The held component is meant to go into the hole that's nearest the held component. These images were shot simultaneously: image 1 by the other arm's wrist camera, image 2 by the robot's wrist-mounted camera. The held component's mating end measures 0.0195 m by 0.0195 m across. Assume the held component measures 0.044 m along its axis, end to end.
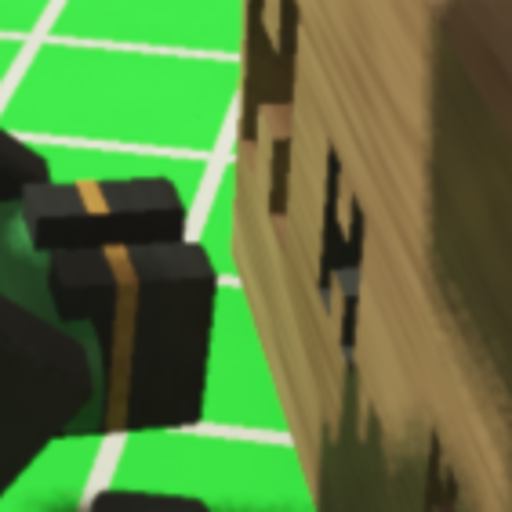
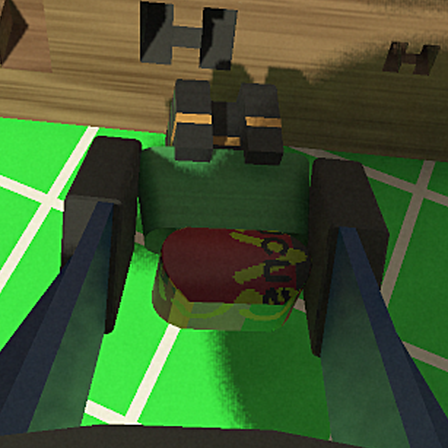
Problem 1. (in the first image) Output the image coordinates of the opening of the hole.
(340, 256)
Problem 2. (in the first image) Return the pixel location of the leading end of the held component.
(188, 299)
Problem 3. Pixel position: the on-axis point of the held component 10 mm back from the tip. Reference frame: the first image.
(97, 306)
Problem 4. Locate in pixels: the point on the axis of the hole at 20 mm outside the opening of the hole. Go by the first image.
(162, 263)
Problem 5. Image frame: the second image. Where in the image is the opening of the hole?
(186, 37)
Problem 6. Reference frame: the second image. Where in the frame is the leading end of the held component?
(218, 110)
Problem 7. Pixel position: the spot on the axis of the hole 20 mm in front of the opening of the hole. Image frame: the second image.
(177, 113)
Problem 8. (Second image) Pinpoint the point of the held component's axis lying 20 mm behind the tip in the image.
(223, 195)
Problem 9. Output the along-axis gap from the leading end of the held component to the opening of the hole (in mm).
18.3 mm
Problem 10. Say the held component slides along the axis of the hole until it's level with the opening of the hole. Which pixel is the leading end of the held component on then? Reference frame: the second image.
(224, 41)
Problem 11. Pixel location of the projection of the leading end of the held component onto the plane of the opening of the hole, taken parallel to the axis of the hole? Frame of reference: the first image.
(355, 292)
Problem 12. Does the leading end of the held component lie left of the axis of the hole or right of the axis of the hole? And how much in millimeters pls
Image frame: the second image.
right, 8.1 mm
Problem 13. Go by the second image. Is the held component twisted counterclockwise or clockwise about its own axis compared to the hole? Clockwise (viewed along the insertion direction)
clockwise
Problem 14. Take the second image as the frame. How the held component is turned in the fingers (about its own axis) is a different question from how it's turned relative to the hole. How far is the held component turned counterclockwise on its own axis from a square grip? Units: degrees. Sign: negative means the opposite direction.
-4.9
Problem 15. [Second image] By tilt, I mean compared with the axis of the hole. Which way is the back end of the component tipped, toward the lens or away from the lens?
Toward the lens
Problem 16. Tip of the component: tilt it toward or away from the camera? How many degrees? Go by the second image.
Toward, 2.1°
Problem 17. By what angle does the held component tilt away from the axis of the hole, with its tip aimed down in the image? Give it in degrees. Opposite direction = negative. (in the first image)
-1.8
